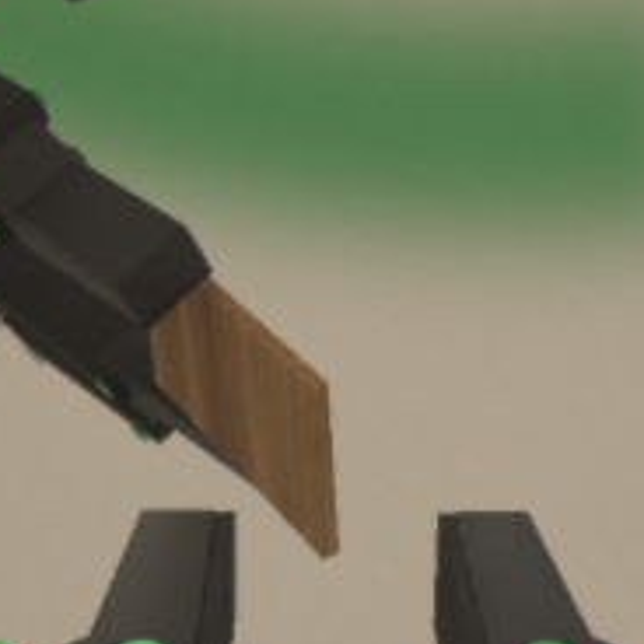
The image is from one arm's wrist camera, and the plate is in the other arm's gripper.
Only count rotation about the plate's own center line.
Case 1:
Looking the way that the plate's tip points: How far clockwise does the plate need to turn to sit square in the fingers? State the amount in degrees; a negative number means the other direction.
22
